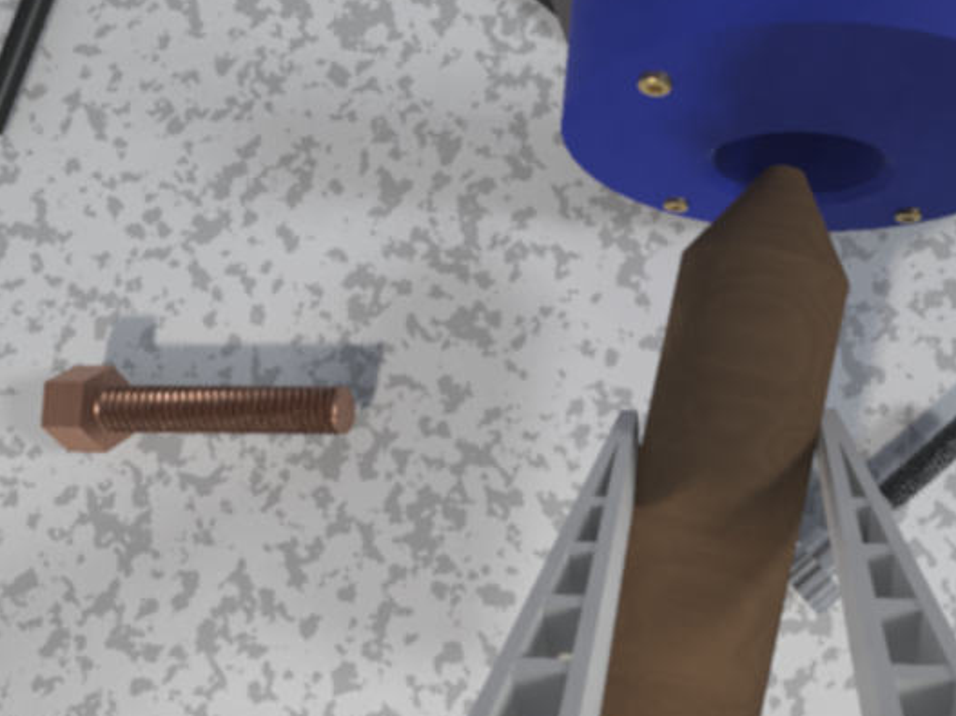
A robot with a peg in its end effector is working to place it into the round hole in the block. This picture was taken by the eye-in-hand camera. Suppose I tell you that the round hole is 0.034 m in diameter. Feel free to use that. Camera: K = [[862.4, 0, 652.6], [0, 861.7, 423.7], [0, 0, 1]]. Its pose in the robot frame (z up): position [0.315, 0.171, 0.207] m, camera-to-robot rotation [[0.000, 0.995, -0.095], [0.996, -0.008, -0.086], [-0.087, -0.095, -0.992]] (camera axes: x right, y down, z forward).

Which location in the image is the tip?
(785, 172)
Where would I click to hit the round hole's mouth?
(796, 173)
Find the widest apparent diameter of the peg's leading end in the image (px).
38 px
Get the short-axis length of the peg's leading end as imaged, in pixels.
14 px
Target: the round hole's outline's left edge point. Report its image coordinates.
(711, 171)
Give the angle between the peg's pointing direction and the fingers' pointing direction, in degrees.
58°
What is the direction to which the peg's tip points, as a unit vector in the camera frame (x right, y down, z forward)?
[0.21, -0.98, 0.04]
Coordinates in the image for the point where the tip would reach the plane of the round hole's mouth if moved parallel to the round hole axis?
(787, 137)
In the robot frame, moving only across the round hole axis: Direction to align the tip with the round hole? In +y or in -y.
+y
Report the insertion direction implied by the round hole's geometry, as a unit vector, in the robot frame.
[-1.00, 0.08, 0.00]
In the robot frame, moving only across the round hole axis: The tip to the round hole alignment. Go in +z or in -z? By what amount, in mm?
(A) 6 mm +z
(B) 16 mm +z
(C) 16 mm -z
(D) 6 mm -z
C
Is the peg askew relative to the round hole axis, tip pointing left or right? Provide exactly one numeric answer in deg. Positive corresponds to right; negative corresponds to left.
8
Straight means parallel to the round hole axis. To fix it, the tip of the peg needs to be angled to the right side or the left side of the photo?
It needs to be angled to the left side.
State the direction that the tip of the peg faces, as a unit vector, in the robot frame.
[-0.98, 0.21, 0.03]
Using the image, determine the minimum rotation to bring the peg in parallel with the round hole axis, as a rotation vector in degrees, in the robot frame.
[0, -2, 8]
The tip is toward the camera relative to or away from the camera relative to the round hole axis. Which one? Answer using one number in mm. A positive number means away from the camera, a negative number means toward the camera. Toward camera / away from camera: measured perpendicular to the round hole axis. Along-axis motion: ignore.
-16
